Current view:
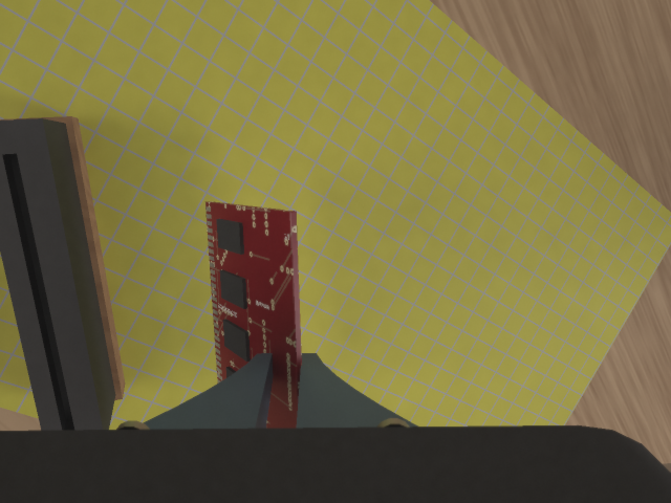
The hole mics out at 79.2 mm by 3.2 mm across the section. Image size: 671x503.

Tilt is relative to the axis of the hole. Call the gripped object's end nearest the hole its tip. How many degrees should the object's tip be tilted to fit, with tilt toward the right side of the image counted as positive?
16°
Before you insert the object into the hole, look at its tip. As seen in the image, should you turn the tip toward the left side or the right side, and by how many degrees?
The right side, 16 degrees
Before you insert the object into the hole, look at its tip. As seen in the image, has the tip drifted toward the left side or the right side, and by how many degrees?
The left side, 16 degrees
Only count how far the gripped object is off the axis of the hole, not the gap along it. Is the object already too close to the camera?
No
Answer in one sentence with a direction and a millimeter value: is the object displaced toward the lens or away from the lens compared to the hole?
It is displaced 1.3 mm away from the lens.
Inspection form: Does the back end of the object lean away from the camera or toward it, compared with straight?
The back end leans 7° toward the camera.
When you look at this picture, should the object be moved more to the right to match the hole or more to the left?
left
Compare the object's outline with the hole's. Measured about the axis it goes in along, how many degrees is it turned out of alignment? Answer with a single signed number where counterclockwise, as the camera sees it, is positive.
-4 degrees
